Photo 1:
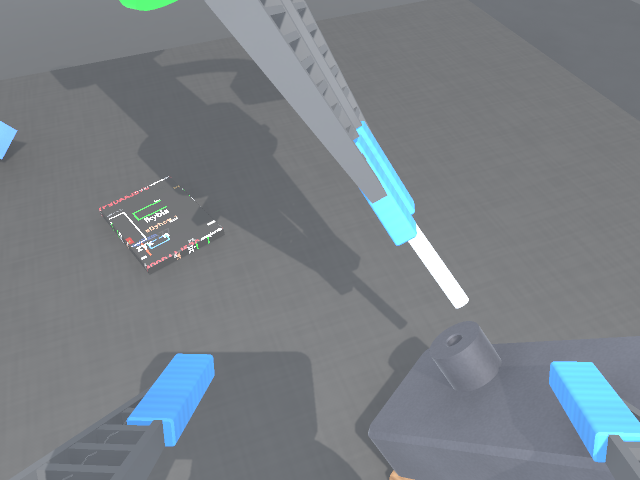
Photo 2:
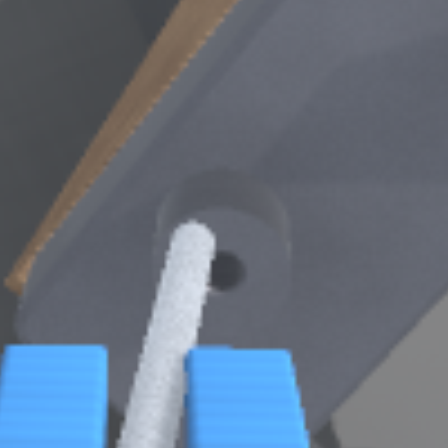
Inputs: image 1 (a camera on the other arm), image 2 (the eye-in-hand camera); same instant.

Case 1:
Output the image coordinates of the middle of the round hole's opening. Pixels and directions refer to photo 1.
(453, 339)
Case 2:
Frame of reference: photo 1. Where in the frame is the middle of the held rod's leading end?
(462, 303)
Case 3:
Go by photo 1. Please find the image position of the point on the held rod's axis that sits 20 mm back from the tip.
(426, 252)
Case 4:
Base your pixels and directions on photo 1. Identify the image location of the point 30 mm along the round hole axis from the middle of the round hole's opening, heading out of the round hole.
(403, 265)
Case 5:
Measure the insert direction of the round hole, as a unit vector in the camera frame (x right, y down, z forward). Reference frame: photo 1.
[0.57, 0.80, 0.21]
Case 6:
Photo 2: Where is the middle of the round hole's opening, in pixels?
(221, 272)
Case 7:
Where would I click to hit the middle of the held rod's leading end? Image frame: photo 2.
(193, 241)
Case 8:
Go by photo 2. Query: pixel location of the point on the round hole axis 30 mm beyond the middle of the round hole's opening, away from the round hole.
(217, 391)
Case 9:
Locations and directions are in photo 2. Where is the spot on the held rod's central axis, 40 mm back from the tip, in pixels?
(151, 424)
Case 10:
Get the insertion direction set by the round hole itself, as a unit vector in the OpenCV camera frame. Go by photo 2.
[0.16, -0.29, 0.95]
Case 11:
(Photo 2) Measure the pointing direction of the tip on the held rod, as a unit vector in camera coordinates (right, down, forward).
[0.22, -0.32, 0.92]
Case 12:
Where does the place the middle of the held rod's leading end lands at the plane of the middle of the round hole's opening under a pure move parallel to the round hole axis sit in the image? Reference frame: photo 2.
(195, 214)
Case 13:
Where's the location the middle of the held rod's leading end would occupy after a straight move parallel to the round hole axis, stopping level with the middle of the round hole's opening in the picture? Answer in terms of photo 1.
(475, 323)
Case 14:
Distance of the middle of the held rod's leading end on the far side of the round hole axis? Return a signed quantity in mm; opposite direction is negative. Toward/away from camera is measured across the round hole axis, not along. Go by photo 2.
-7.8
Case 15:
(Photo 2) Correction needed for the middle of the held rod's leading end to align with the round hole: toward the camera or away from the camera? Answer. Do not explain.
Away
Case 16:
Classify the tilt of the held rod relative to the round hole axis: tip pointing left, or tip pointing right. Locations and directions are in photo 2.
Right
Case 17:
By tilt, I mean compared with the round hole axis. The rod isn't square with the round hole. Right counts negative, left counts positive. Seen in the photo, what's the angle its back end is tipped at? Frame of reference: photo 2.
3.9°
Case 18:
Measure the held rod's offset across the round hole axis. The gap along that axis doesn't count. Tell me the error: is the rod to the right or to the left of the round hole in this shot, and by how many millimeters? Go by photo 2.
To the left, 3.6 millimeters
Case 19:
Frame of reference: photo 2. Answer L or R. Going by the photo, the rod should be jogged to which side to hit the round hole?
R
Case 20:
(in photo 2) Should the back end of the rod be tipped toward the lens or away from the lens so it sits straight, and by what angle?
Toward the lens, 2.5°
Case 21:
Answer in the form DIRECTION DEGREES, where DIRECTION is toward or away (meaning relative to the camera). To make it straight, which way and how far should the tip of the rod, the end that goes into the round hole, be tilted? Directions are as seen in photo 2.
away 2.5
